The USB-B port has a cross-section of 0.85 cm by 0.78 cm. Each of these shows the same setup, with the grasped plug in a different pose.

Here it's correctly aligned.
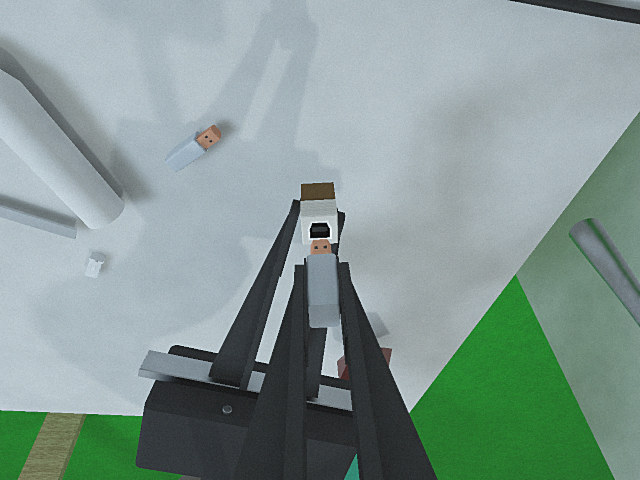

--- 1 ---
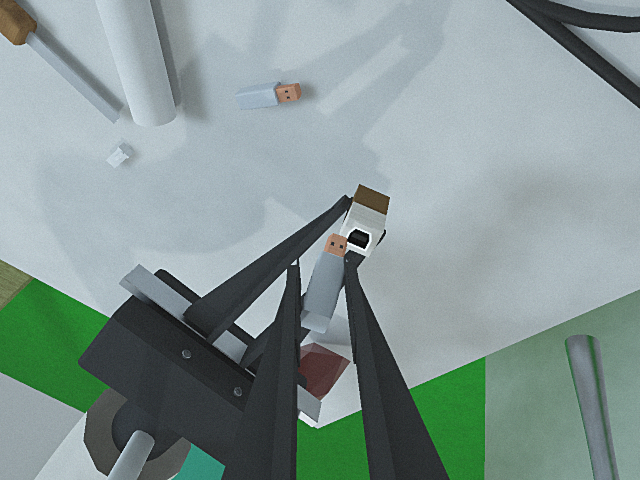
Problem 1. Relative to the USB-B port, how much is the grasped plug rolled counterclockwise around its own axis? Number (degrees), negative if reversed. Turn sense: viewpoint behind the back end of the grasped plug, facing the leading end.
4
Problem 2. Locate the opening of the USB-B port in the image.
(359, 238)

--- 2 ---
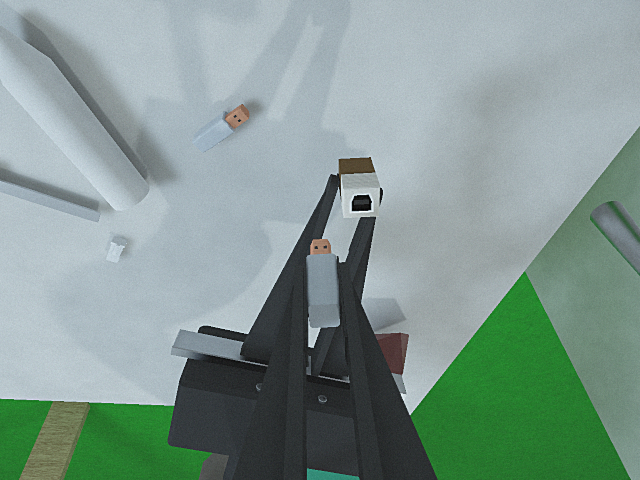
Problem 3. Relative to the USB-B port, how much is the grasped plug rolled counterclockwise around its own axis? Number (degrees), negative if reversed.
0
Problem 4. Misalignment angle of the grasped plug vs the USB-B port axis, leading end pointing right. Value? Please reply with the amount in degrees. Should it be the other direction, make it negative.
0
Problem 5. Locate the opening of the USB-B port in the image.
(361, 203)

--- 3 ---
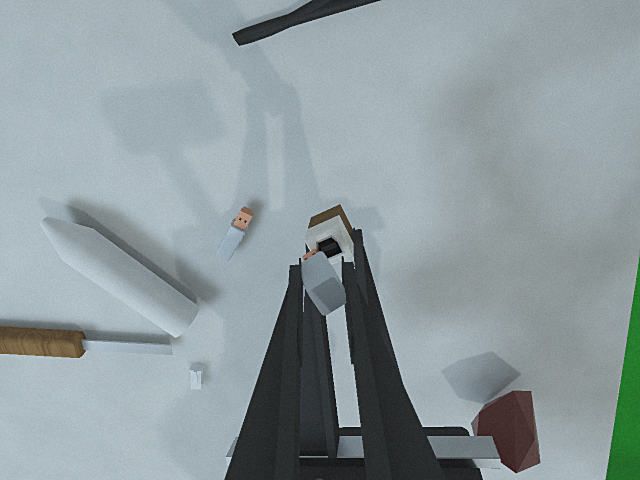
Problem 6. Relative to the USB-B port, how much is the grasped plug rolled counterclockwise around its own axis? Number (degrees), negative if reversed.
4
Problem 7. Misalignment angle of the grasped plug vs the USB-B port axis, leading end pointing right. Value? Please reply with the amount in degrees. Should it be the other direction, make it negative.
-11
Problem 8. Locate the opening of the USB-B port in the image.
(329, 248)

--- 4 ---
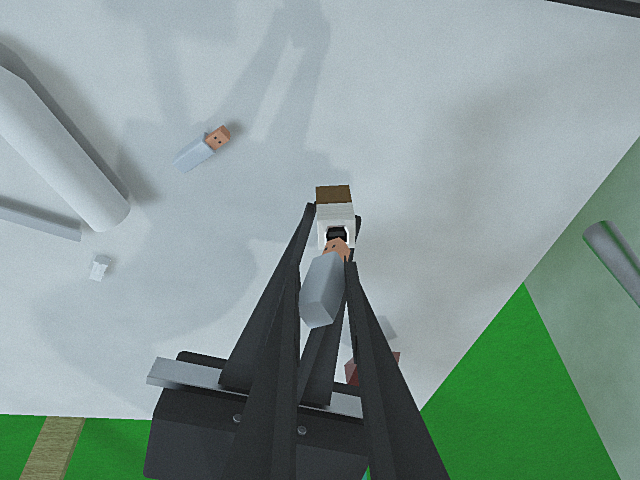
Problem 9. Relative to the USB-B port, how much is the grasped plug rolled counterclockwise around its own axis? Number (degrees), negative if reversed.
28
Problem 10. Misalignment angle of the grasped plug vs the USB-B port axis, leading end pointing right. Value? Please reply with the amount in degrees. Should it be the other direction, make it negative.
15
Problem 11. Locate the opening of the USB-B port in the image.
(336, 235)

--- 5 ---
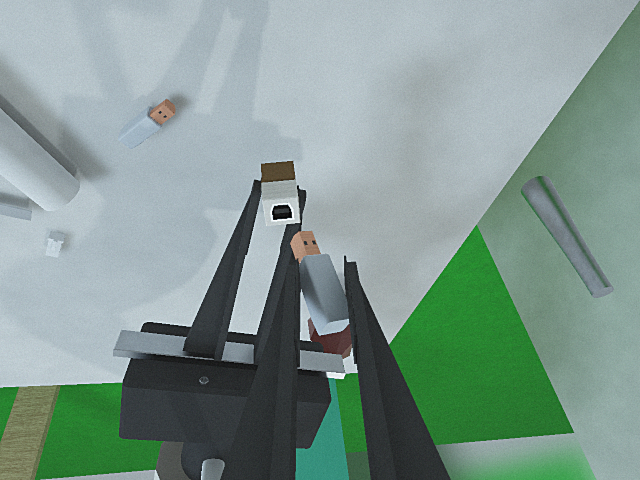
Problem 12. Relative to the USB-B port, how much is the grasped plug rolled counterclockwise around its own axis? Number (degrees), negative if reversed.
-19
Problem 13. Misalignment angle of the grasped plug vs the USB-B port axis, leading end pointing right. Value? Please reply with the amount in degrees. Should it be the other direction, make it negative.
-11
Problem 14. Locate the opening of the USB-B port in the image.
(281, 212)

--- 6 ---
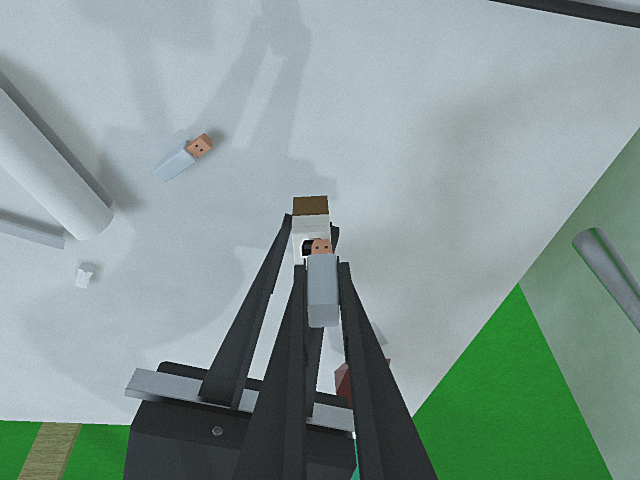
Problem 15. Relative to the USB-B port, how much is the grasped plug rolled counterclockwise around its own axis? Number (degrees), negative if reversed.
0
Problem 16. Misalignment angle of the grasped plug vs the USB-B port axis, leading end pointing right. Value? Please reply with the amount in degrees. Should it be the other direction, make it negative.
1
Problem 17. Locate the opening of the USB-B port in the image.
(312, 247)

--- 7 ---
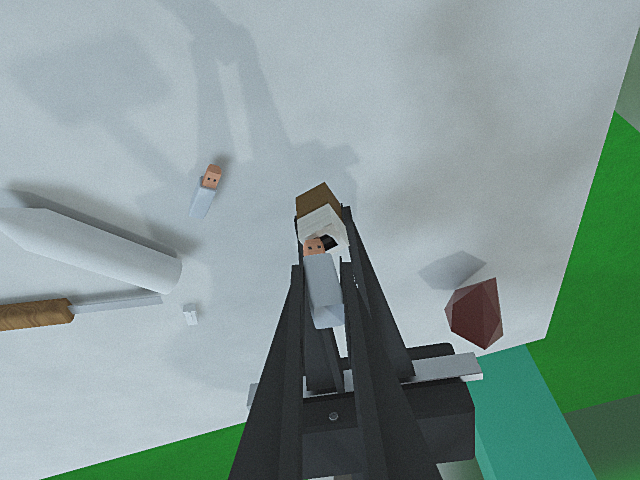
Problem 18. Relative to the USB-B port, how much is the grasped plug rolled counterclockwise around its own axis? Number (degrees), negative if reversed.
-28
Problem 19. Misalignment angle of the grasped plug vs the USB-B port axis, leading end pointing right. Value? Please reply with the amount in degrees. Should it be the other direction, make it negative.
-4
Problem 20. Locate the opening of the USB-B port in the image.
(324, 243)
